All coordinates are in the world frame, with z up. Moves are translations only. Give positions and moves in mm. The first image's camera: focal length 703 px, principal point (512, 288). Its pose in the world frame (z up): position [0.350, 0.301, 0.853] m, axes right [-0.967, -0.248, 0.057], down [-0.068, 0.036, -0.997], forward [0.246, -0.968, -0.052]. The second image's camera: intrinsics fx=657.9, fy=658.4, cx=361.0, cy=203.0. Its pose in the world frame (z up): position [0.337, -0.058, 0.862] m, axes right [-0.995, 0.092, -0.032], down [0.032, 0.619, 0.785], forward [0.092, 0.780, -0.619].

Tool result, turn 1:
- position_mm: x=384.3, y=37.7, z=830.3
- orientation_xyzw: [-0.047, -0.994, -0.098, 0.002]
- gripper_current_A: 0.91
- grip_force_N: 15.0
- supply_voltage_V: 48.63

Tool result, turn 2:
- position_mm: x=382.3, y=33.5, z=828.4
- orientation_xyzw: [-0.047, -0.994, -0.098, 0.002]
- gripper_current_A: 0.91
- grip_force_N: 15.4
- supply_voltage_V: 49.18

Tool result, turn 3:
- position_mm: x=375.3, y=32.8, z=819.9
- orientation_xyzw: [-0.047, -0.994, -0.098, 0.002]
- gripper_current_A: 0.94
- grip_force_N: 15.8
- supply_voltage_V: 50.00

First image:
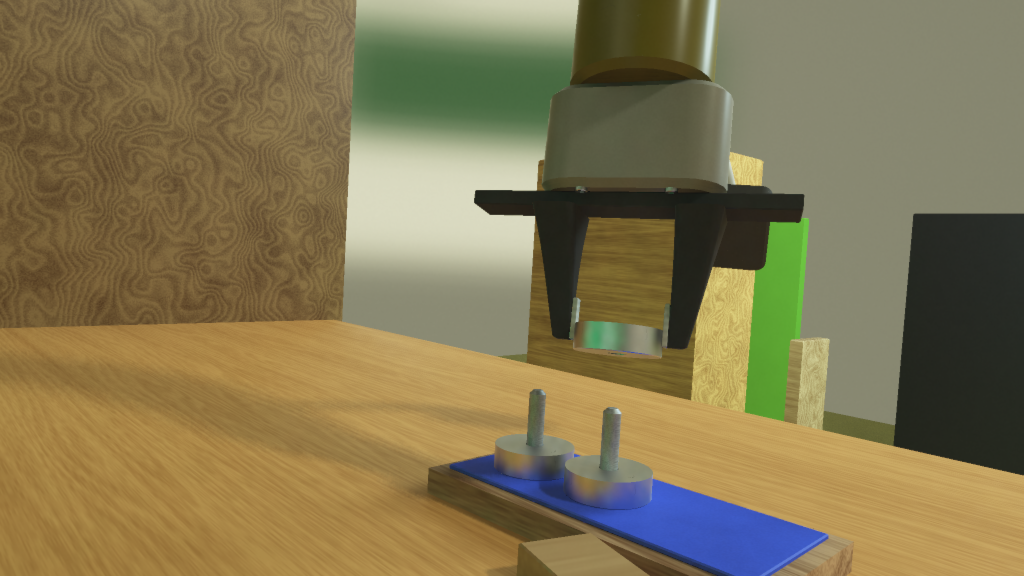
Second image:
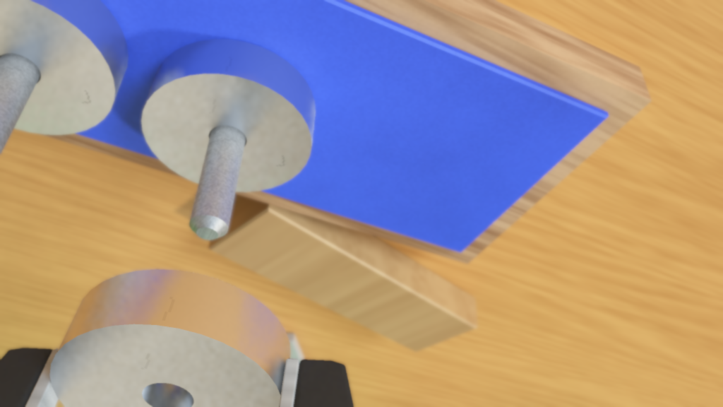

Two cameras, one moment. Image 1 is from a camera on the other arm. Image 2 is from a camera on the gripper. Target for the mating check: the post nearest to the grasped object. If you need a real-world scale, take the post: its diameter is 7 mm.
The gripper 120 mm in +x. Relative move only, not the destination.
x=120.0, y=0.0, z=0.0
